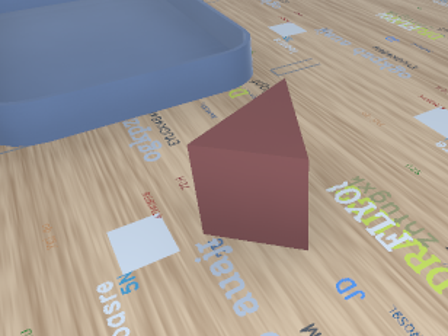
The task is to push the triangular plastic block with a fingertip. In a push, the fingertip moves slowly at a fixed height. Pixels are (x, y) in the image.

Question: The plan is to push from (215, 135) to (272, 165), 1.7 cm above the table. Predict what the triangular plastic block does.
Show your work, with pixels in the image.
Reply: In the image, it goes mostly right.
The center of mass is at (264, 169). Projected to the push's height, it's at (264, 176).
The push's line passes above the center of mass.
Pushing right, above the center of mass, turns it clockwise.
Answer: It slides, and turns clockwise by about 25° (seen from above).
